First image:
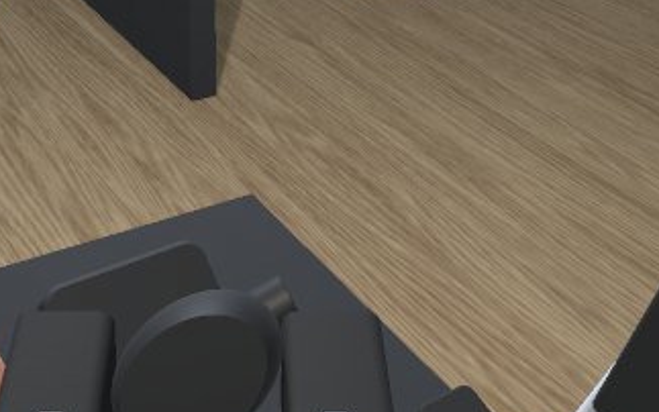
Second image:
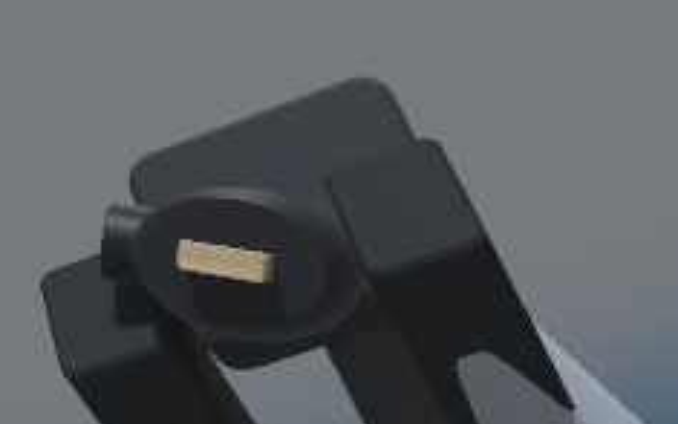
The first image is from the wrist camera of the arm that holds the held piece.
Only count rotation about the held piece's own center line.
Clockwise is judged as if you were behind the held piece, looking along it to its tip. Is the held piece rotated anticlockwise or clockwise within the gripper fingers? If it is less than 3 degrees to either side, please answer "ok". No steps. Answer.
anticlockwise

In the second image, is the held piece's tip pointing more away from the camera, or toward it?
toward

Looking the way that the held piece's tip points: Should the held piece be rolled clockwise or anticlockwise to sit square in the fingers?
clockwise

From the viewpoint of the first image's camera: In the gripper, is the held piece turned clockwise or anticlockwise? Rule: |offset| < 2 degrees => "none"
anticlockwise
